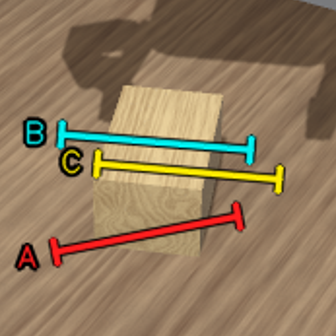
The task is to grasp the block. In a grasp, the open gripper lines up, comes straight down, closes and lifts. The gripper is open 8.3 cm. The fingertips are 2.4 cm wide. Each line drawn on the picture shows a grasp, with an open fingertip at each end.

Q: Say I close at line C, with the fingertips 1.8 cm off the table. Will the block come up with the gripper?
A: Yes.
